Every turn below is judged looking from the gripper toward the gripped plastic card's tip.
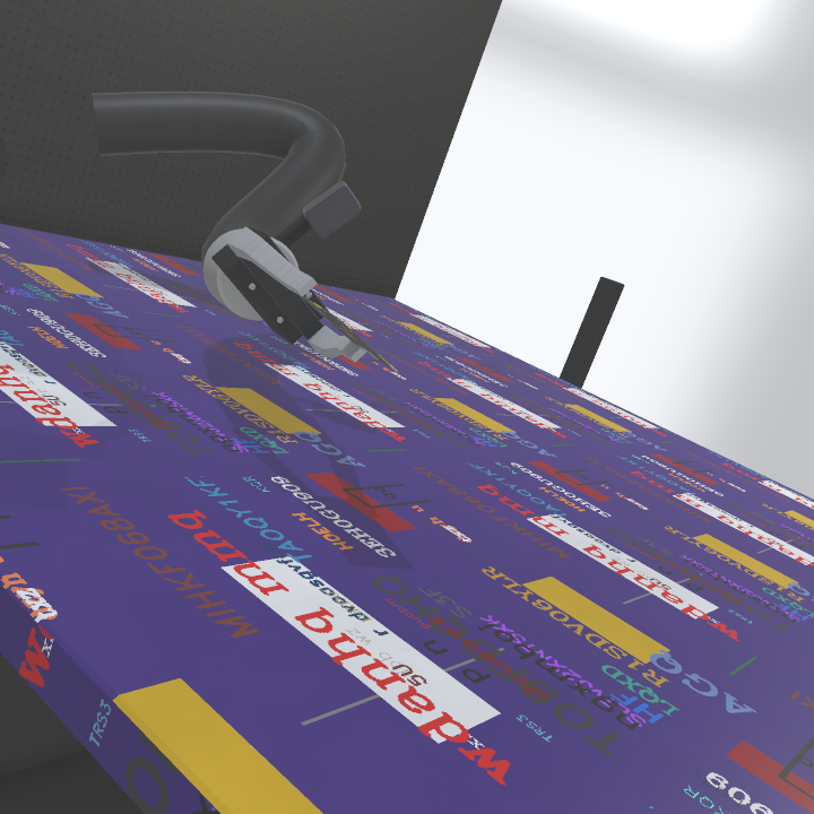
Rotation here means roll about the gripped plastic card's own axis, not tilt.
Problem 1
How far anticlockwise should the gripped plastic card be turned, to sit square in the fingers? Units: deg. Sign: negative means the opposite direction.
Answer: 9
